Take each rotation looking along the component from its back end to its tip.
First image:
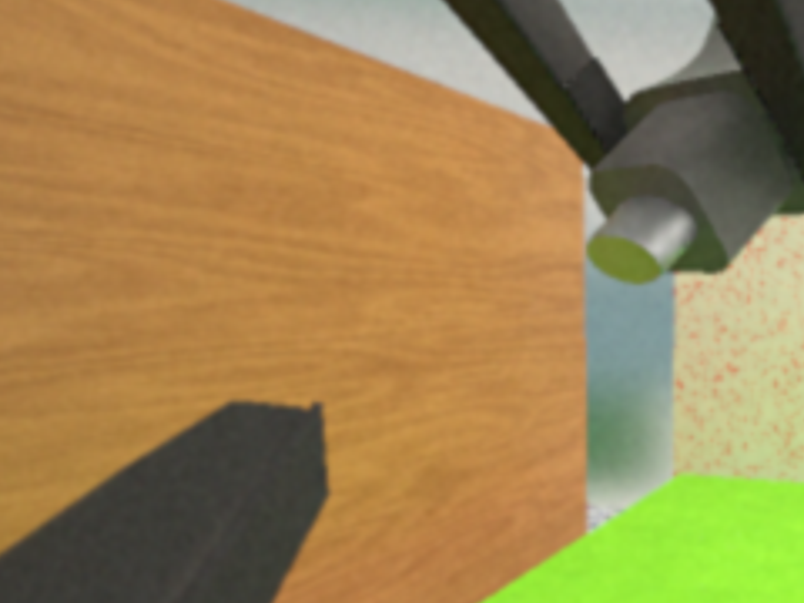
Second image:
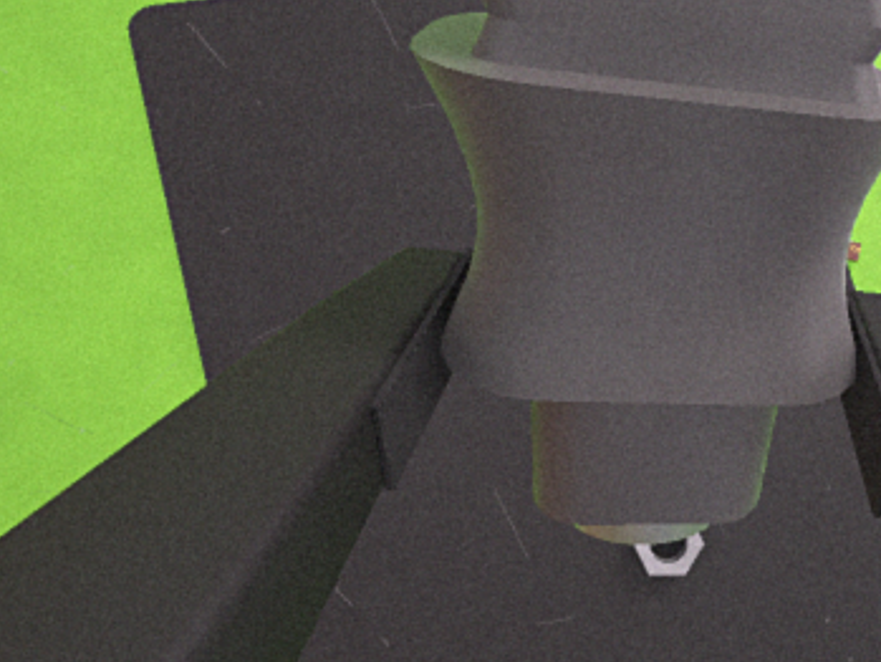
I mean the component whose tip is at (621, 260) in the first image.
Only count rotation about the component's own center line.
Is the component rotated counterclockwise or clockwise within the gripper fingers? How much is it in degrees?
counterclockwise, 5 degrees
